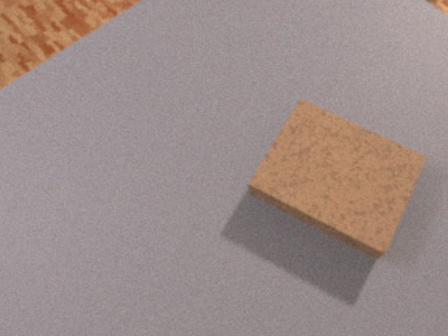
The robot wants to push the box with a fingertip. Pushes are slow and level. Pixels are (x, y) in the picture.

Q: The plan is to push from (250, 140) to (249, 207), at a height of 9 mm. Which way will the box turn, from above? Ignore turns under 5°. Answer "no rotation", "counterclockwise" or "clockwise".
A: counterclockwise
